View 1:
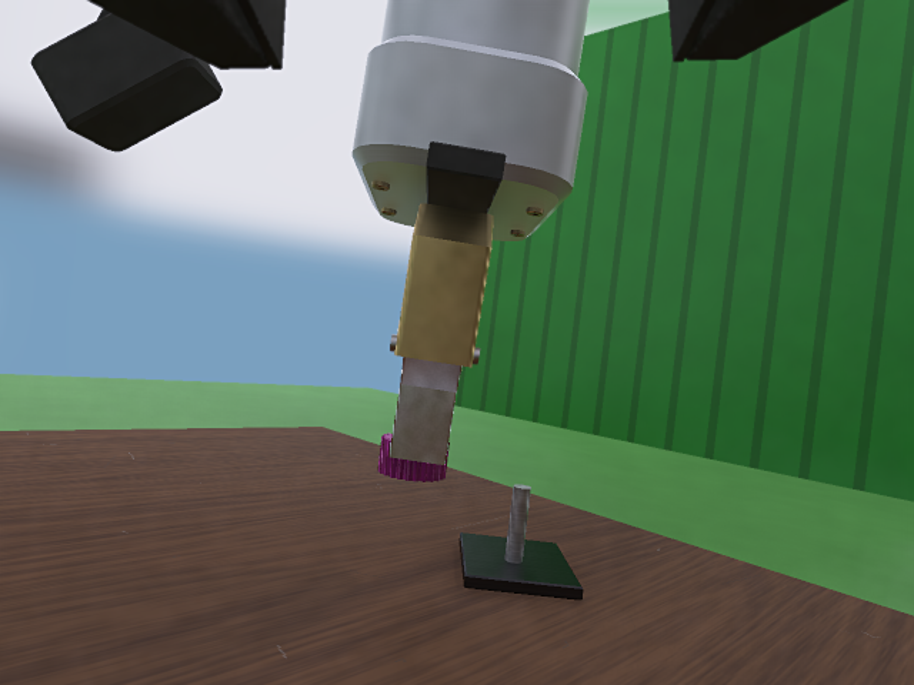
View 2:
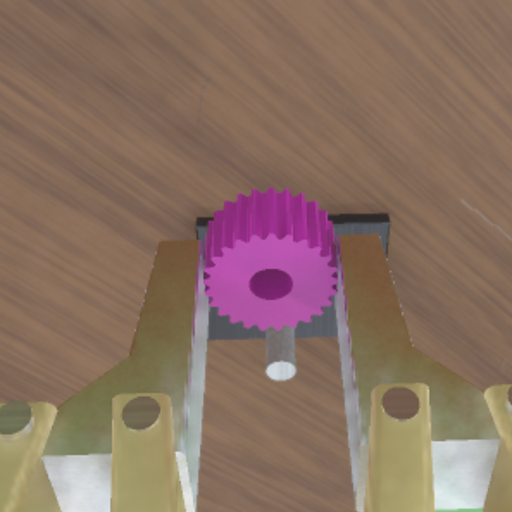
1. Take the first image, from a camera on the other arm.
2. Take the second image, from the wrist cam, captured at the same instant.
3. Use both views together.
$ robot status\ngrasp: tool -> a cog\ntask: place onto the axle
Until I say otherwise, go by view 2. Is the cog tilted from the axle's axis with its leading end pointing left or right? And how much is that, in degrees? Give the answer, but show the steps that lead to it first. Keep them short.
Leading end at (270, 237)
10 mm back along its center line: (271, 281)
If it were straight, that would be at (271, 281)
The difference has a component of 0.0 px left
At about 6.48 px/mm, that's 0.0 / 6.48 = 0.0 mm
Its rear end leans asin(0.0 / 10) = 0° that way
Answer: 0°
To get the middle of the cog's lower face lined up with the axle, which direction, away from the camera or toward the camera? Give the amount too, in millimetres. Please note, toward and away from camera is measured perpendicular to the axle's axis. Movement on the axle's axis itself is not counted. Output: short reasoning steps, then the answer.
View 2: leading end at (270, 237), axle at (281, 371)
View 1: leading end at (411, 473), axle at (522, 486)
Let g be the gap along the axis, d the offset away from view 2's camera, and s the offset to the right in view 2
s ≈ -1.4 mm
In view 2 it looks -21.2 mm out along the axis: 0.78 g + 0.62 d = -21.2
In view 1 it looks -34.0 mm across the axis (right is positive): 0.99 d - 0.17 s = -34.0
Solving: g = 0.3 mm, d = -34.6 mm
Answer: 34.6 mm away
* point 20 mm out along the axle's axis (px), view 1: (529, 423)
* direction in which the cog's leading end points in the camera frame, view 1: [-0.12, 0.99, -0.01]
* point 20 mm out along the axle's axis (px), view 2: (283, 467)
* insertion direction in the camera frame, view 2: [-0.04, -0.58, 0.81]
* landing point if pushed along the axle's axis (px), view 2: (270, 235)
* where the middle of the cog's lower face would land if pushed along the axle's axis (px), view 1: (411, 475)
